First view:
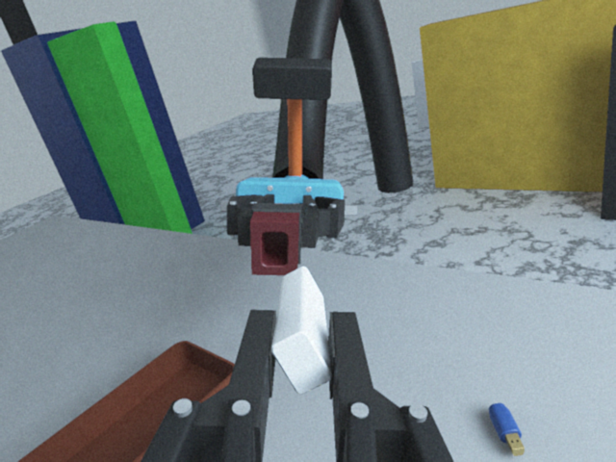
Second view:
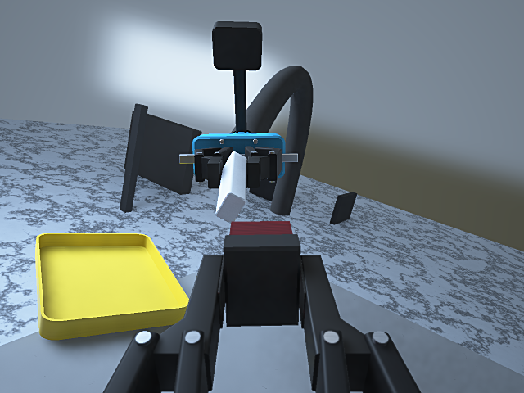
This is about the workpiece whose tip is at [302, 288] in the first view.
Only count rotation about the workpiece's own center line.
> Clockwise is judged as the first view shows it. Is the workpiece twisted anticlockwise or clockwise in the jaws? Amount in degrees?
anticlockwise, 30.0 degrees
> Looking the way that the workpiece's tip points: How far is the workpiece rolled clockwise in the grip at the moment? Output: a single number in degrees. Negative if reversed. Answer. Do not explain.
-30.0
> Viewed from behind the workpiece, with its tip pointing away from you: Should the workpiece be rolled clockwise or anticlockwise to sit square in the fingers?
clockwise
